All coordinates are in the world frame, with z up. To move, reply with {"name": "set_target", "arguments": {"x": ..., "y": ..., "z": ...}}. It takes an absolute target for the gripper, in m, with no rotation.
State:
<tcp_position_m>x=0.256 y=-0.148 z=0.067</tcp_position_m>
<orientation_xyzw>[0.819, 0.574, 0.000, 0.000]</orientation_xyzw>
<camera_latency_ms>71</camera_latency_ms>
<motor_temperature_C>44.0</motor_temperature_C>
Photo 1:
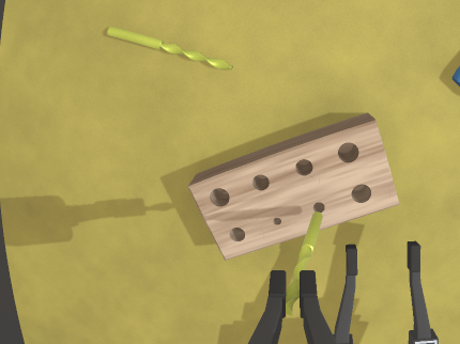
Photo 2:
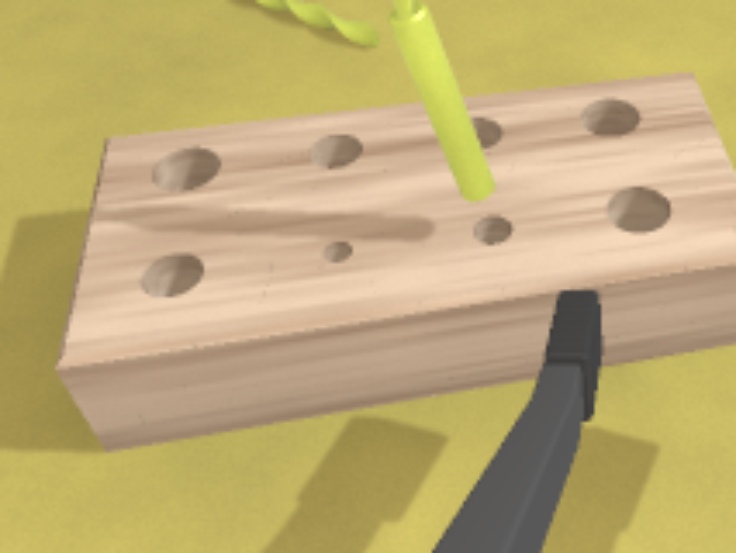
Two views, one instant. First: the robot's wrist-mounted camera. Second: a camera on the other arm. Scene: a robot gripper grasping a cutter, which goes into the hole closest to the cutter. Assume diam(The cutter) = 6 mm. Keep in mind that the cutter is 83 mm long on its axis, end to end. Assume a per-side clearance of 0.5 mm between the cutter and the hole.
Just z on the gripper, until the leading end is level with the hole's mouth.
{"name": "set_target", "arguments": {"x": 0.256, "y": -0.148, "z": 0.057}}
